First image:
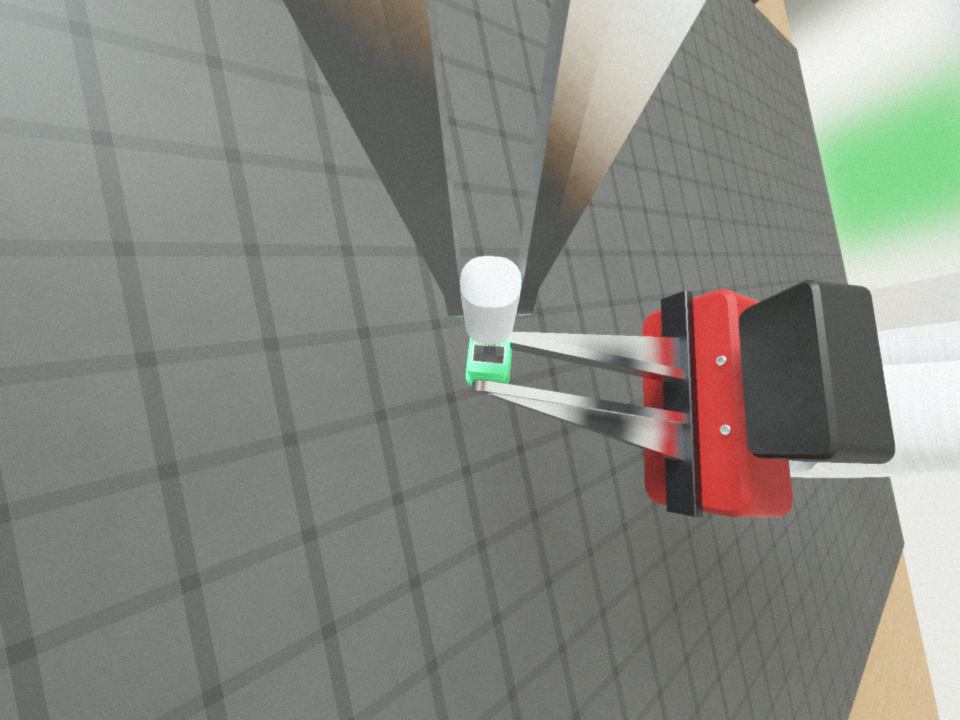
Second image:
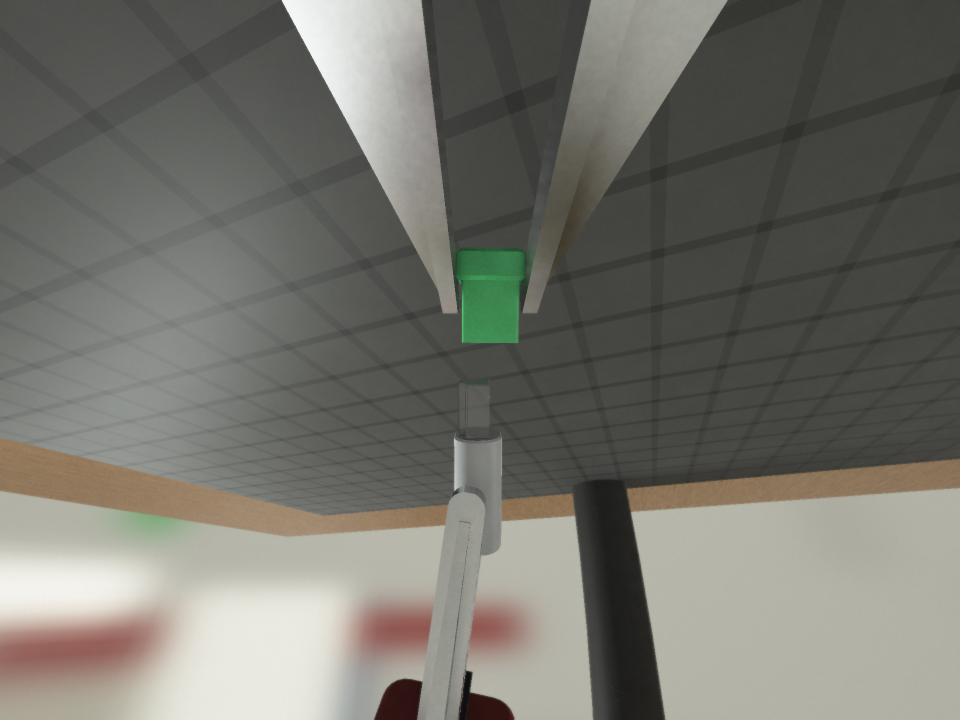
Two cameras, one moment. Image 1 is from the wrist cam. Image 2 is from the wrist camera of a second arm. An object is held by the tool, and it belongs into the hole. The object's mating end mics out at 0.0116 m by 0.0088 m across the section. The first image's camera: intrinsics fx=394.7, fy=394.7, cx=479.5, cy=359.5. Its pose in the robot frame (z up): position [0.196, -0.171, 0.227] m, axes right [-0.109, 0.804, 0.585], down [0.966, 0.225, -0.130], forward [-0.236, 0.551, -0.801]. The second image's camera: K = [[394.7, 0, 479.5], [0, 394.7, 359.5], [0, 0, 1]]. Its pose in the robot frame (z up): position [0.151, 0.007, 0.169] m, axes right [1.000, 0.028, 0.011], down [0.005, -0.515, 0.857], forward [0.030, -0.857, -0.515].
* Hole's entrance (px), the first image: (488, 353)
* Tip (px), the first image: (489, 337)
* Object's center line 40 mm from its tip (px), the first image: (490, 293)
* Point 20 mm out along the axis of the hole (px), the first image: (488, 338)
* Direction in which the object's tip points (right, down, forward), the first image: [0.01, 0.23, 0.97]
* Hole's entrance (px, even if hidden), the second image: (489, 340)
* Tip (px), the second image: (477, 381)
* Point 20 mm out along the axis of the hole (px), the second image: (488, 411)
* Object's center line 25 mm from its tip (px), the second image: (478, 467)
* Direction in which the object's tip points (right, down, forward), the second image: [0.00, -0.99, -0.10]
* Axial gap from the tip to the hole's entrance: 11.5 mm
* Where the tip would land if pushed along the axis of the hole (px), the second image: (478, 340)
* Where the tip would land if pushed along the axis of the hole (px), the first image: (489, 346)
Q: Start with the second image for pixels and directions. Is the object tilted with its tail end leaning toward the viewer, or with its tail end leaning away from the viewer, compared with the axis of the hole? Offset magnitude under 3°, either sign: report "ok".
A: ok
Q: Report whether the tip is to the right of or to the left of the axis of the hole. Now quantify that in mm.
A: Left, 3.1 mm
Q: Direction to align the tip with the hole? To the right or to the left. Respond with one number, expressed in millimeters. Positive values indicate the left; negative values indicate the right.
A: -3.1
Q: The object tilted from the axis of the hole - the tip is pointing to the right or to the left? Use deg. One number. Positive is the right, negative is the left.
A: -1
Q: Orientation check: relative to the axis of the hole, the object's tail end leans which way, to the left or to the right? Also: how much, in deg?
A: Right, 1°
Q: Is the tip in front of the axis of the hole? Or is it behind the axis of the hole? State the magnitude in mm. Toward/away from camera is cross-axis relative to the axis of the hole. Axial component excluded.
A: 0.0 mm
